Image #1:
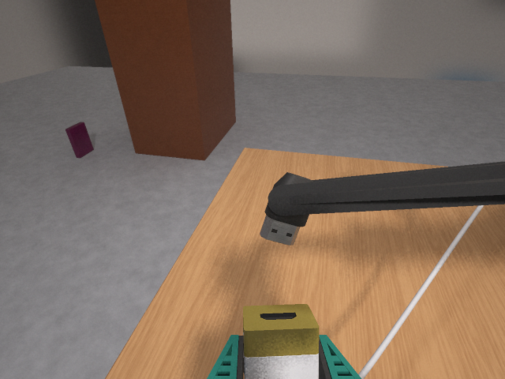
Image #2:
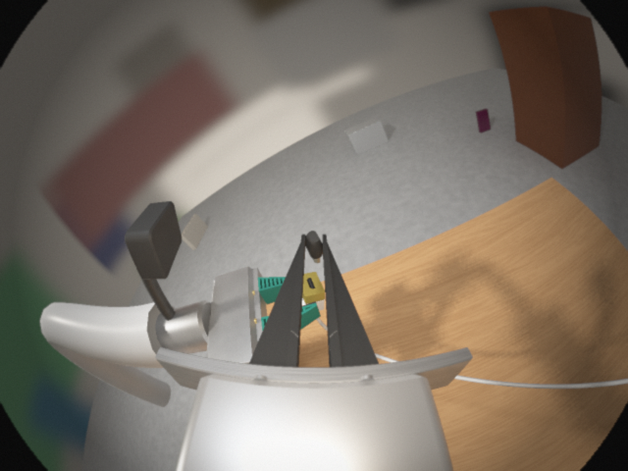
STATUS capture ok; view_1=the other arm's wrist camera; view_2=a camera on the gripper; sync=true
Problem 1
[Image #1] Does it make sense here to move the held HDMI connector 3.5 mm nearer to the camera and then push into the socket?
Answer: No. Swing the held HDMI connector's back end 19° to the left and 4° further from the camera, pivoting on its leading end. Twist it 6° clockwise, as seen from its back end. Then make that move, and guide it straight in.
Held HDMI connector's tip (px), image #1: (276, 240)
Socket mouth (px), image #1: (278, 316)
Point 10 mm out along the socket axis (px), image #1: (278, 291)
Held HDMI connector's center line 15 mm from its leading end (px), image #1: (289, 205)
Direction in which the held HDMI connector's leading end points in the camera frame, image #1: [-0.31, 0.93, 0.17]
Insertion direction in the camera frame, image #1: [0.01, 1.00, 0.08]
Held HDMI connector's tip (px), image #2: (314, 256)
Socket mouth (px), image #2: (310, 283)
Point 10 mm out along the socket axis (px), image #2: (310, 275)
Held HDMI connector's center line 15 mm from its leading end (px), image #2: (314, 245)
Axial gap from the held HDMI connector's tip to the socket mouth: 29.1 mm
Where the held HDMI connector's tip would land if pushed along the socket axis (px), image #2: (314, 282)
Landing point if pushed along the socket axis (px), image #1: (277, 311)
